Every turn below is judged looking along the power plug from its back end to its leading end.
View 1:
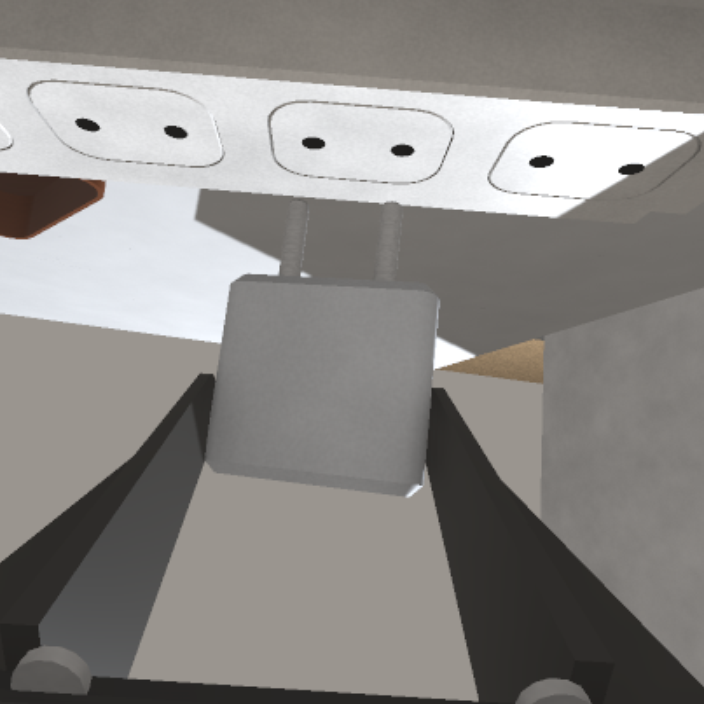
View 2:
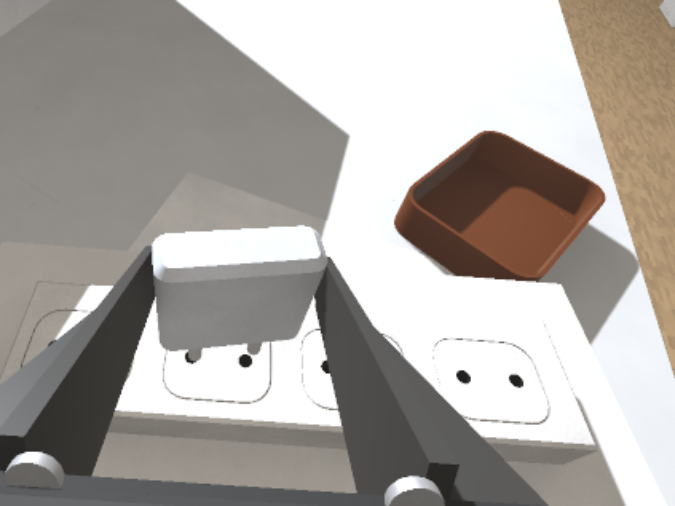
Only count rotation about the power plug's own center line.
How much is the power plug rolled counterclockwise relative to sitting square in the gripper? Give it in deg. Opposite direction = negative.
+12
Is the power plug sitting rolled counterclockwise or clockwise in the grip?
Counterclockwise
